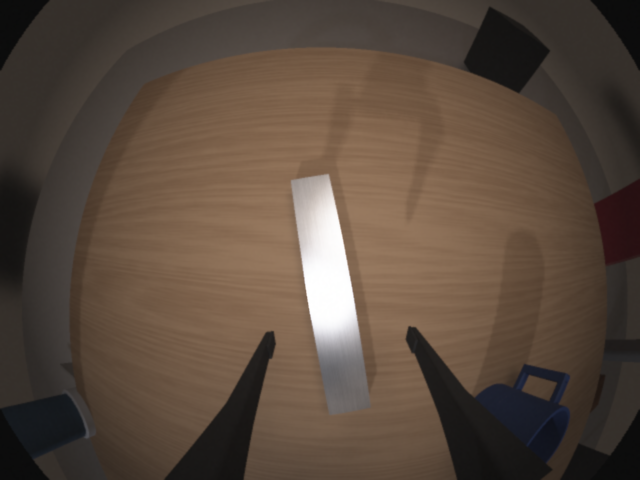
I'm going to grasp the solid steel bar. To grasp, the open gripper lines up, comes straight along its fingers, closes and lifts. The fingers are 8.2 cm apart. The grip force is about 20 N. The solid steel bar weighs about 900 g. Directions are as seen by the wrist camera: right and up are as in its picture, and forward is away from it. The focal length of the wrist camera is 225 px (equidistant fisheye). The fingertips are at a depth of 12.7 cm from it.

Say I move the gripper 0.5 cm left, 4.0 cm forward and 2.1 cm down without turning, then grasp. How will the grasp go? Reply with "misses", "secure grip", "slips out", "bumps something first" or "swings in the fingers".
swings in the fingers
